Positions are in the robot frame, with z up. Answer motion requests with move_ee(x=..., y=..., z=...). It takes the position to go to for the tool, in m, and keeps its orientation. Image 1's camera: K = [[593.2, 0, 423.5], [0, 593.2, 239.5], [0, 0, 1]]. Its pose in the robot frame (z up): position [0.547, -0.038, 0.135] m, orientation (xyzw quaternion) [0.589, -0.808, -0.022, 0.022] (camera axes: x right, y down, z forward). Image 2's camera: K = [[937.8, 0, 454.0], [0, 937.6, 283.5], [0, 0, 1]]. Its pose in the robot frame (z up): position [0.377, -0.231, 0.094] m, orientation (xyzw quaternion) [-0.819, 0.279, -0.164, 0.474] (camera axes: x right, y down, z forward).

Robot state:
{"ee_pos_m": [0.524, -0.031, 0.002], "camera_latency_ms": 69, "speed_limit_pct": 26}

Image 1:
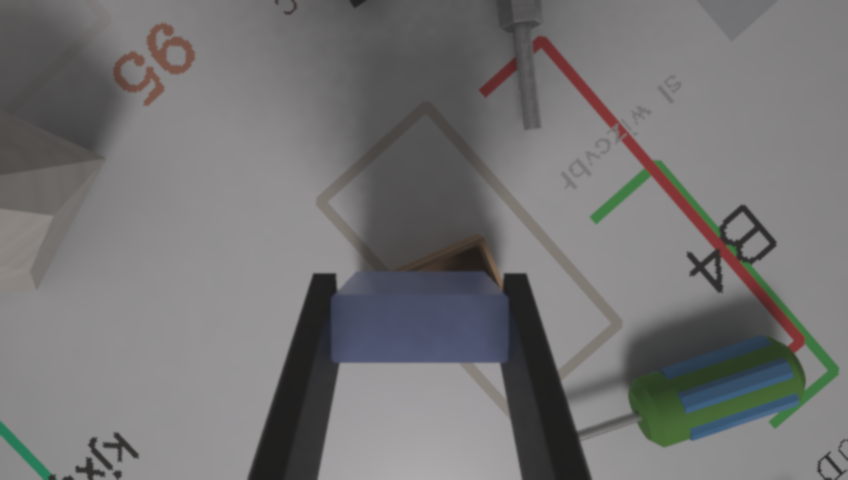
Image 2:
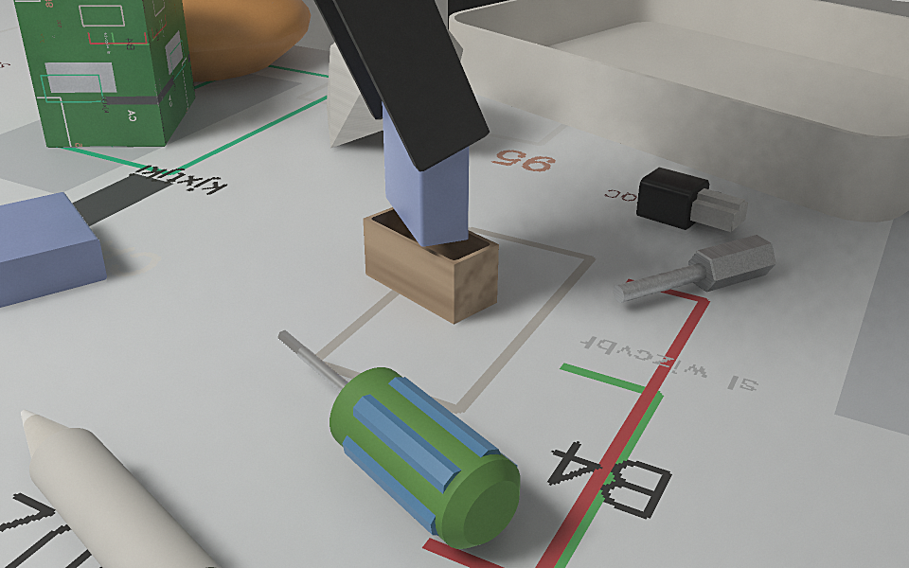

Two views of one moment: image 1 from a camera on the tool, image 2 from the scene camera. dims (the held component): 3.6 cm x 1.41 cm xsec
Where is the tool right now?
[0.524, -0.031, 0.002]

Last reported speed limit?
26%

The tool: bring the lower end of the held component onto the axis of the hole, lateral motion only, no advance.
move_ee(x=0.523, y=-0.034, z=0.002)
